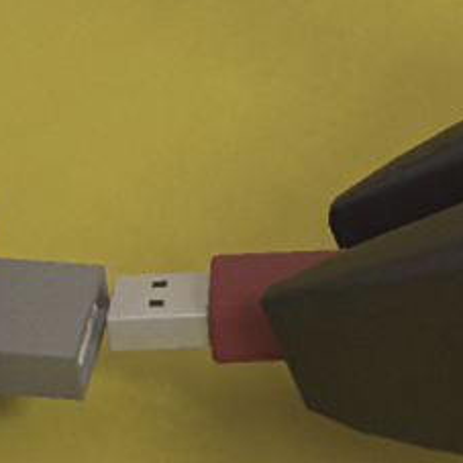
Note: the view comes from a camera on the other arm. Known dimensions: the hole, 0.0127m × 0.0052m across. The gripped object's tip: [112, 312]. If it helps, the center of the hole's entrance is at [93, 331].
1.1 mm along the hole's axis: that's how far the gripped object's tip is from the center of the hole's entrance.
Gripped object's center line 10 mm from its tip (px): [195, 309]
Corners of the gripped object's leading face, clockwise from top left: [115, 274], [118, 307], [109, 352], [105, 318]
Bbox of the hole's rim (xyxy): [78, 278, 107, 386]
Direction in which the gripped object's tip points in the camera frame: [-1.00, 0.04, -0.01]
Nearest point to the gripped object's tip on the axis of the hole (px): [102, 332]
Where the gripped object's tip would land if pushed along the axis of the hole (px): [103, 312]
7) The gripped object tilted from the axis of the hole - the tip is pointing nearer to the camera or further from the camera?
Nearer
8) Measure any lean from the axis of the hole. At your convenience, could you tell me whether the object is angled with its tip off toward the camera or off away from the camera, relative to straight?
Toward
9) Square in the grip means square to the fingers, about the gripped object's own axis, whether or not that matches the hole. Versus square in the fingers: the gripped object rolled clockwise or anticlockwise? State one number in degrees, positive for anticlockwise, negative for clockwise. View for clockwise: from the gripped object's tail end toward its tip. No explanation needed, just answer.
-4
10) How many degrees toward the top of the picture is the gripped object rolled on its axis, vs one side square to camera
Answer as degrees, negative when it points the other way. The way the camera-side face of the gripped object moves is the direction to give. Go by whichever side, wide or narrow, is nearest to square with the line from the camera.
-26
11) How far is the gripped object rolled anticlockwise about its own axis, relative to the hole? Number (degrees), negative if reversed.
-19
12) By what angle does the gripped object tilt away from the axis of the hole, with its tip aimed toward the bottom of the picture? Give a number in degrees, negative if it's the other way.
+7
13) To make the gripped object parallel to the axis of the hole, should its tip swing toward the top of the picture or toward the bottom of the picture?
Up
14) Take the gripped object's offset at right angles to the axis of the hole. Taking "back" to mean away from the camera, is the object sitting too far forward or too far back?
too far back
